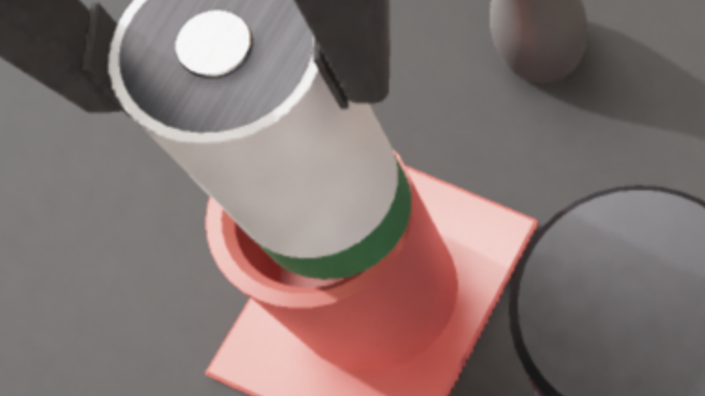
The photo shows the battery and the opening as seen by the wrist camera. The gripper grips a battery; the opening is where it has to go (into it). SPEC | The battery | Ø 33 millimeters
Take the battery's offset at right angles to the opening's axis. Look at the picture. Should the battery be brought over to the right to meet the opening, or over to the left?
left

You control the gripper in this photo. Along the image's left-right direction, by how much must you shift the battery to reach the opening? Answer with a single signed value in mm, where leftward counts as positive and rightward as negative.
+5.3 mm

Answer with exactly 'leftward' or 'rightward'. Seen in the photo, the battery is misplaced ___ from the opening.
rightward
